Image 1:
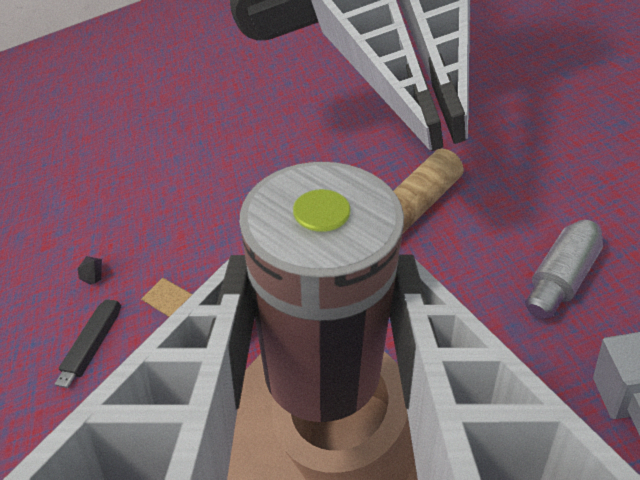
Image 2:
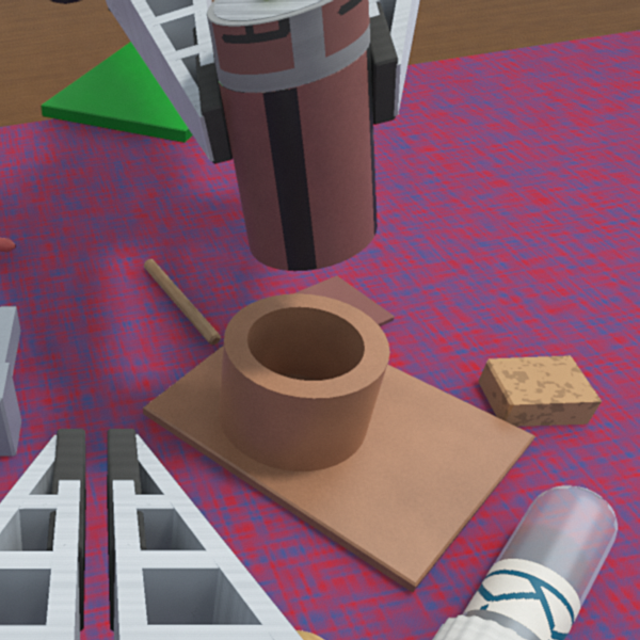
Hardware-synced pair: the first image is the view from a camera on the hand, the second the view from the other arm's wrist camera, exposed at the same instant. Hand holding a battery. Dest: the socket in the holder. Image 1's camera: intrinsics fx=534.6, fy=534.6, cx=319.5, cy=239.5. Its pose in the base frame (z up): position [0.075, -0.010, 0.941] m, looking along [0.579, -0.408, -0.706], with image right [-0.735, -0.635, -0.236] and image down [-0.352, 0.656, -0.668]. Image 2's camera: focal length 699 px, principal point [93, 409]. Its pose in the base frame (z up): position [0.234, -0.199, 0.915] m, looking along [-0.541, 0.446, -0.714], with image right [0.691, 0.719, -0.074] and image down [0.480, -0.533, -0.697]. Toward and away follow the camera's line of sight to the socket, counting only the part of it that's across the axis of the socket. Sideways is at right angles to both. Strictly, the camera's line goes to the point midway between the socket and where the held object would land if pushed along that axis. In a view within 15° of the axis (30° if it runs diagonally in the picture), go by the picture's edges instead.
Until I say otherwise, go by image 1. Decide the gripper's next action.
Tilt the battery's tail end 12° to the left and 5° away from the viewer, pivoting on its tip. Move the battery 6.3 mm away from the viewer. Then slide it straight in.
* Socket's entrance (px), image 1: [338, 400]
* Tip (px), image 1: [322, 366]
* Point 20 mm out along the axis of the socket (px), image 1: [324, 371]
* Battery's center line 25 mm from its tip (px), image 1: [322, 315]
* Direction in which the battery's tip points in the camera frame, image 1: [0.00, 0.68, 0.73]
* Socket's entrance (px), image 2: [305, 341]
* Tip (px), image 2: [311, 234]
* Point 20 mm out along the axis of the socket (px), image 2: [315, 286]
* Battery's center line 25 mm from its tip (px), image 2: [301, 148]
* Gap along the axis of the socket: 32.6 mm
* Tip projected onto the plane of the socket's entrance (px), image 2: [295, 329]
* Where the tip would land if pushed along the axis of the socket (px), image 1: [345, 416]
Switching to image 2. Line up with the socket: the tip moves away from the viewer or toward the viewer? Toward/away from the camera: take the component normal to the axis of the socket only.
Toward
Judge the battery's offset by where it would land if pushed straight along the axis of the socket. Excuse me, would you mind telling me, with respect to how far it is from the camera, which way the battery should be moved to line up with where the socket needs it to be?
Nearer the camera
